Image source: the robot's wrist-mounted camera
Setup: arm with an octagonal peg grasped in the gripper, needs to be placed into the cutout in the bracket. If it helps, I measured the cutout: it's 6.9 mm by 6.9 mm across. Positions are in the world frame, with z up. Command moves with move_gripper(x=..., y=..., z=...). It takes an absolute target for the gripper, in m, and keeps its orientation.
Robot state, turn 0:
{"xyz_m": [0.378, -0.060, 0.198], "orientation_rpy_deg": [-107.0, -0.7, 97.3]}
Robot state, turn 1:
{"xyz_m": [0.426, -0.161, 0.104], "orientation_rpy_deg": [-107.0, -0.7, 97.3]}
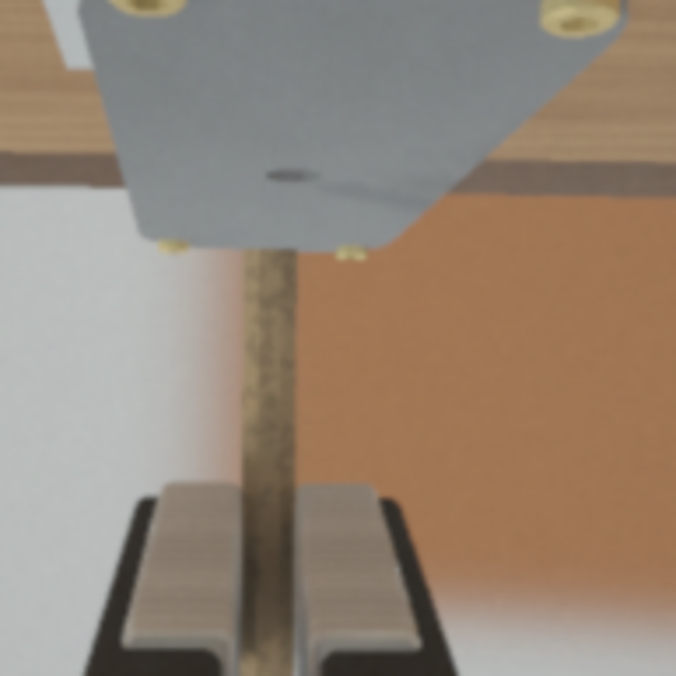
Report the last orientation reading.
[-107.0, -0.7, 97.3]
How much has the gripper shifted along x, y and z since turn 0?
[0.048, -0.101, -0.094]
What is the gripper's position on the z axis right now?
0.104 m
